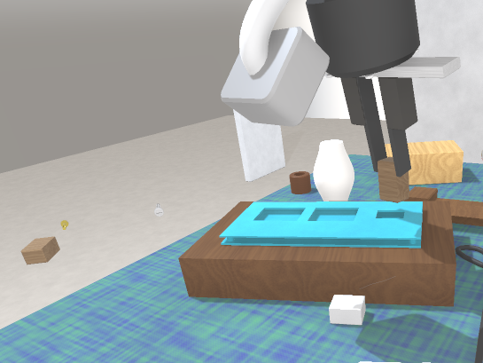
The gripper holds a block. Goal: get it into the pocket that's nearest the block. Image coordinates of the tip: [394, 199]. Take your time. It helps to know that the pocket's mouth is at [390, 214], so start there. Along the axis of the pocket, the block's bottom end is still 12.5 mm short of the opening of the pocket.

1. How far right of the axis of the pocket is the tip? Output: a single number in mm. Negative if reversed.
3.3
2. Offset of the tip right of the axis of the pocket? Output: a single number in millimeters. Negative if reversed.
3.3
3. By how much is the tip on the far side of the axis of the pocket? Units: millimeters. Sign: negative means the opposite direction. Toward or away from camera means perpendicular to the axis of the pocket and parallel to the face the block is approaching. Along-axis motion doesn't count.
-2.6
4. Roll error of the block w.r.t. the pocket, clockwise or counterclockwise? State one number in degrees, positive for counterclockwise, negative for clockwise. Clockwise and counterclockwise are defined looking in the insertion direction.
-36.8
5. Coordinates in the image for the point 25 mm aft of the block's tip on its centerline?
[392, 165]
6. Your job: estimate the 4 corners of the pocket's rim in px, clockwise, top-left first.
[377, 210], [404, 210], [403, 218], [375, 218]
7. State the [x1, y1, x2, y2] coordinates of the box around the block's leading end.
[381, 195, 407, 203]
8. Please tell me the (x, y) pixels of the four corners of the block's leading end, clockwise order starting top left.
[381, 199], [391, 195], [407, 198], [397, 203]
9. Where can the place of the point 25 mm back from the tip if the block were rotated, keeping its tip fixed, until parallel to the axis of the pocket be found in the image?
[394, 165]
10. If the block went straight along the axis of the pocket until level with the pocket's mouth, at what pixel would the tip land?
[394, 215]
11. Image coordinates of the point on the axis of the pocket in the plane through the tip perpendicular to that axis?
[390, 198]
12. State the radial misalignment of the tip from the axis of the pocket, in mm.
4.2 mm
